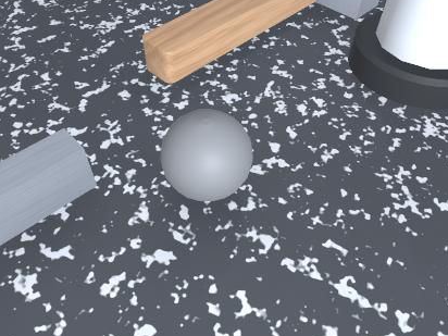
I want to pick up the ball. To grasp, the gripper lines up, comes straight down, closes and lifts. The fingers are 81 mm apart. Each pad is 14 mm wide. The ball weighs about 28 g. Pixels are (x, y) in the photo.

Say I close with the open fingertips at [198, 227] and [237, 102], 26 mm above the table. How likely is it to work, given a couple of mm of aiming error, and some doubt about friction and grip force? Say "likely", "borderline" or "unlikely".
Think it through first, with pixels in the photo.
Way in: clear.
The fingers overlap it by 19 mm from their tips.
Width at the pads: 43 mm
Once gripped, the pads press on it about 10° from head-on.
Weight: about 28 g
Center of mass: [206, 155], 8 mm horizontally from the middle of where it's gripped
The pads can hold that.
Answer: likely
